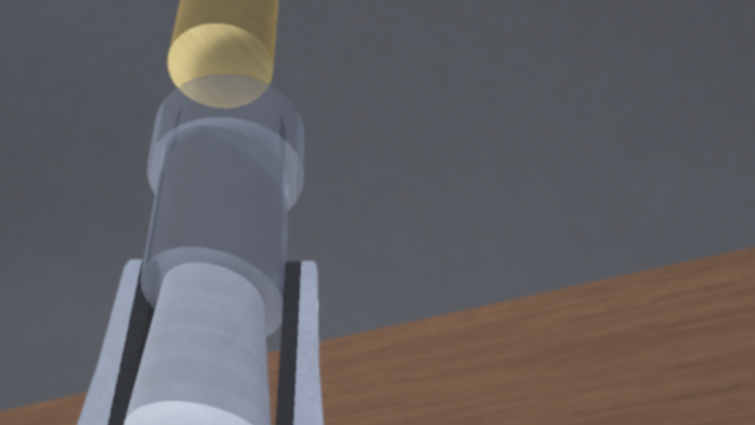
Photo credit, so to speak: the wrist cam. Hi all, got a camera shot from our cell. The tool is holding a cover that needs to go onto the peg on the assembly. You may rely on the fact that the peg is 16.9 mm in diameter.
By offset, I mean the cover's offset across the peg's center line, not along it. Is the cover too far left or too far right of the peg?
right
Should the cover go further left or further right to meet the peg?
left
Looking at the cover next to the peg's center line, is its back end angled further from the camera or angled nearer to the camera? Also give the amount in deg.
nearer, 0.4 degrees
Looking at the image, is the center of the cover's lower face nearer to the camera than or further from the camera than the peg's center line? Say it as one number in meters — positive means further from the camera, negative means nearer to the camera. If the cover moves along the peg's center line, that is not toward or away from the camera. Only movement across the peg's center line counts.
+0.0039
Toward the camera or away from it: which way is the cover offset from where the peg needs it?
Away
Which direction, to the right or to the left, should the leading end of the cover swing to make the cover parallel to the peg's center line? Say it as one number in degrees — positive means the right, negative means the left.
+1.0
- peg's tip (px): (220, 67)
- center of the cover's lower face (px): (230, 132)
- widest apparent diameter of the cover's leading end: 149 px
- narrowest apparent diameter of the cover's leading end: 111 px
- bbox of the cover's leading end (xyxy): [155, 72, 304, 185]
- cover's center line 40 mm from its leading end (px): (209, 342)
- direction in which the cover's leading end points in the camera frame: [-0.01, -0.73, 0.69]
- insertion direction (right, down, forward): [0.01, -0.73, 0.68]
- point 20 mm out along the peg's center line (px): (208, 151)
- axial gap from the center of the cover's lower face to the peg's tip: 0.0108 m
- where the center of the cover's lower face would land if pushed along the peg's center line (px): (235, 88)
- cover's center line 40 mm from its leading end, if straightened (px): (204, 343)
